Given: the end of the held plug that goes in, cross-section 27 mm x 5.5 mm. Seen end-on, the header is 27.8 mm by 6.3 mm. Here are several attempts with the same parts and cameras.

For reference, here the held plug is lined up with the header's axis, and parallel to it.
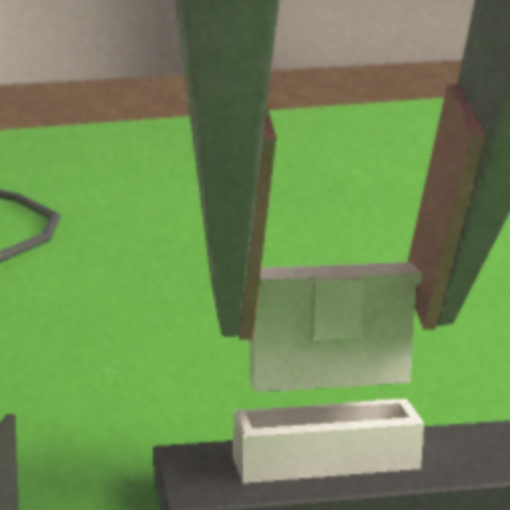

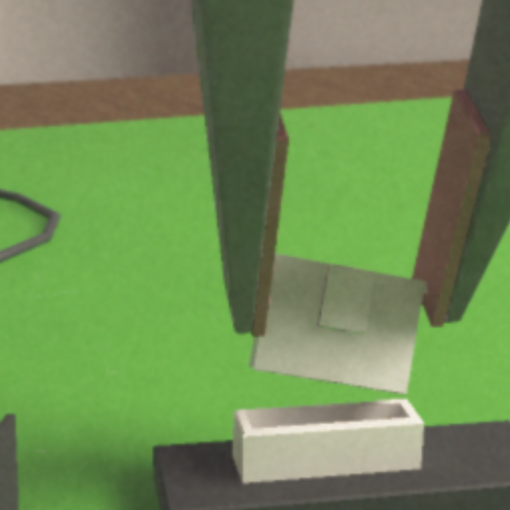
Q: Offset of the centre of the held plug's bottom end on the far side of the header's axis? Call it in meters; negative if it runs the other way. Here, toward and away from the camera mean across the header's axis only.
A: 0.0023
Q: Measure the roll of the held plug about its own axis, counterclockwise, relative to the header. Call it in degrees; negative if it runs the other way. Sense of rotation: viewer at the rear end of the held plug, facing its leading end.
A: -2.6

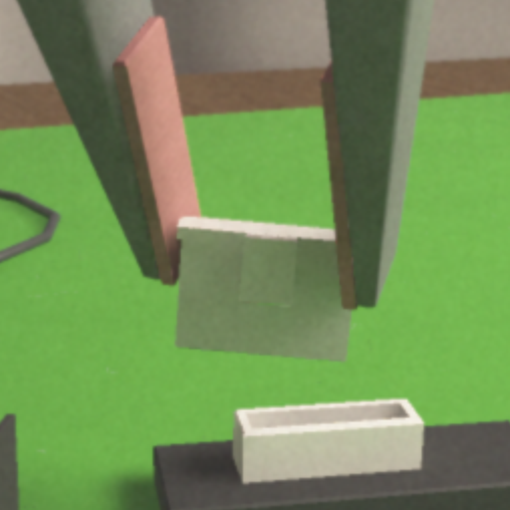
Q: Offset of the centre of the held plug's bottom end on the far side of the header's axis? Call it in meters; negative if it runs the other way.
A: -0.0101
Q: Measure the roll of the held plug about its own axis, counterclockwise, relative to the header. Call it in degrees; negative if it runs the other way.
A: -12.1

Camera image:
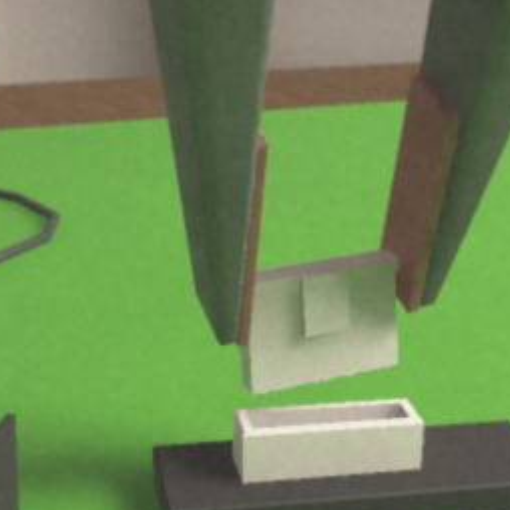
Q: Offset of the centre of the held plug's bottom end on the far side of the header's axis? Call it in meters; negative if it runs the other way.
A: 0.0044
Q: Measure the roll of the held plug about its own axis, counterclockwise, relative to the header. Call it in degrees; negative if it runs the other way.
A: 9.2

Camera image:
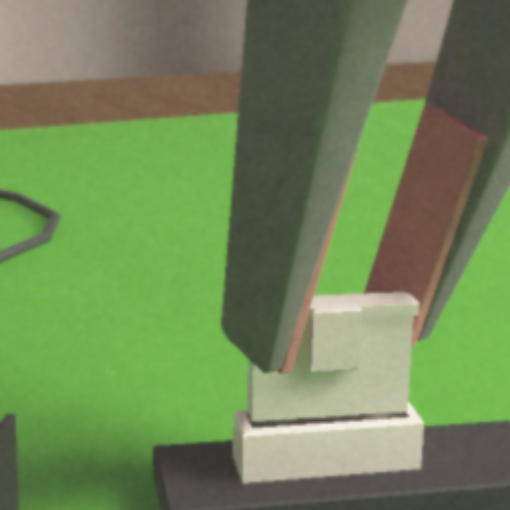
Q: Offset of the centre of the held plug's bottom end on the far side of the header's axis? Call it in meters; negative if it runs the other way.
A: 0.0000
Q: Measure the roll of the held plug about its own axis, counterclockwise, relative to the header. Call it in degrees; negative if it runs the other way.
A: 0.0

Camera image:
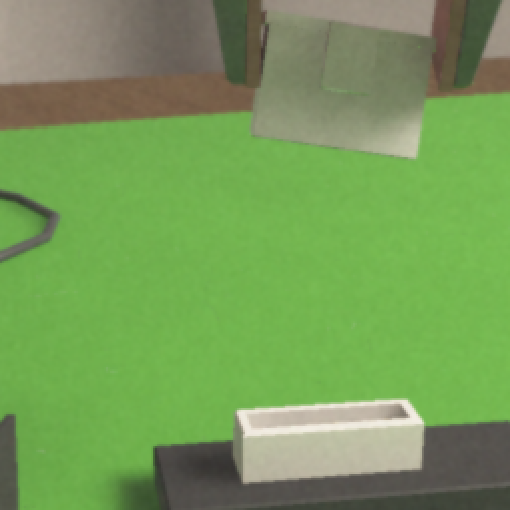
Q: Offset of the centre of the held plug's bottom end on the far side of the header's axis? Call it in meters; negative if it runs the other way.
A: 0.0049
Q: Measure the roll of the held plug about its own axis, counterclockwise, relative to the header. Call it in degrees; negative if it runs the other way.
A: -3.0

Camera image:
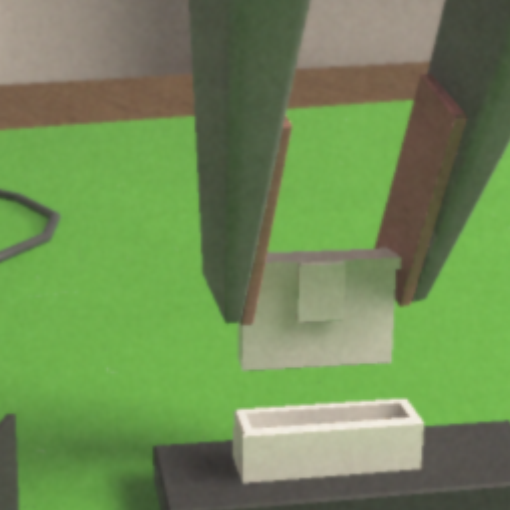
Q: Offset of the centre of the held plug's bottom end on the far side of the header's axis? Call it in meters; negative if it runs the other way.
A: 0.0109
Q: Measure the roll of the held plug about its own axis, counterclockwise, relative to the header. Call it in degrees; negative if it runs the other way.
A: -1.2

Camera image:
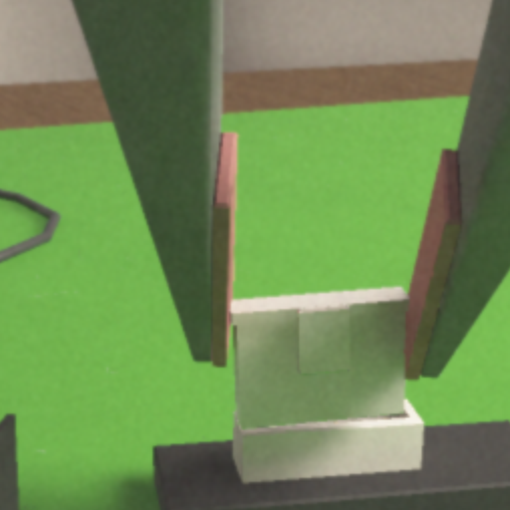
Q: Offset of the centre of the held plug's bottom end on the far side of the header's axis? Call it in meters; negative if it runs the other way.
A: -0.0092
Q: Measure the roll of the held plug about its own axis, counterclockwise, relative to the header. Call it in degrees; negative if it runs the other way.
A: -1.5
